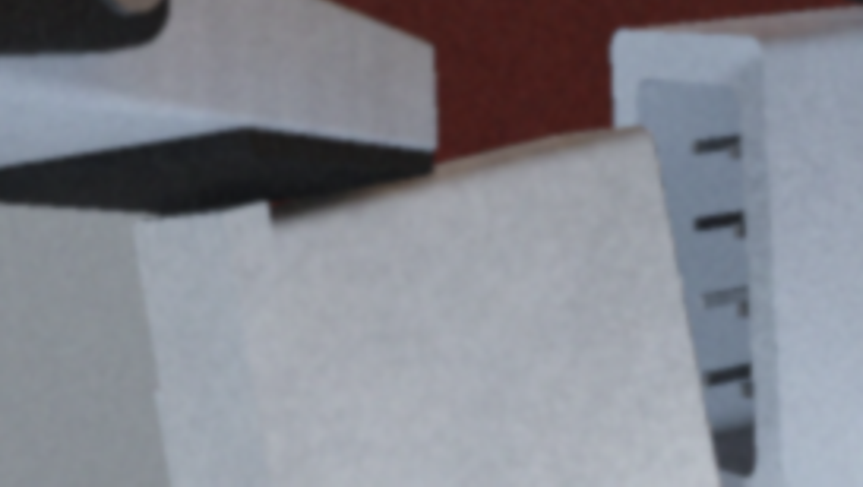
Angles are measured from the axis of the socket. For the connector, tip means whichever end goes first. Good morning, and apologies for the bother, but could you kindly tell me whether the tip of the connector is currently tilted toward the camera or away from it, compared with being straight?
Away
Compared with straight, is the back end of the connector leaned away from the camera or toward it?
Toward the camera
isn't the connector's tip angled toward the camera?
no
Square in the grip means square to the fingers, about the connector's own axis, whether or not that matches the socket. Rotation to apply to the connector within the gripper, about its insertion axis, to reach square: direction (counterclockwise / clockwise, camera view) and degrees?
counterclockwise, 5°
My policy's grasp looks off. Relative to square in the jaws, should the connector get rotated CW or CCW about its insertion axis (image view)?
CCW
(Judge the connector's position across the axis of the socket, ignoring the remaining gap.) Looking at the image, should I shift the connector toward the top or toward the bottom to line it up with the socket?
Shift it toward the top of the image.
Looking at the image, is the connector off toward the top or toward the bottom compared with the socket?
It's off toward the bottom of the image.
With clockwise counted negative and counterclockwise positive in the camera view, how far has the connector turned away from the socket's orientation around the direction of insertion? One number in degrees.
+6°
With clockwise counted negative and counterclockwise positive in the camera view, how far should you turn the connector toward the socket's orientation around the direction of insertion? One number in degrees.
-6°
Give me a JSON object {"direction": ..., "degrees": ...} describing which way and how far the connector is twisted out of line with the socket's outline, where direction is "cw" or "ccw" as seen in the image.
{"direction": "ccw", "degrees": 6}
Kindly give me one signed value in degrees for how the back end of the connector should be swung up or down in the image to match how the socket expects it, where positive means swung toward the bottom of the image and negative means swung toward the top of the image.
-6°
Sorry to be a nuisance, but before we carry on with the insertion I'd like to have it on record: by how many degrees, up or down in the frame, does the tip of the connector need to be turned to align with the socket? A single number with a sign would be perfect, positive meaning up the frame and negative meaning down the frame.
-6°
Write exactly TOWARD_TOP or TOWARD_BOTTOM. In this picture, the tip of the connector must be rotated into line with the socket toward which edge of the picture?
TOWARD_BOTTOM
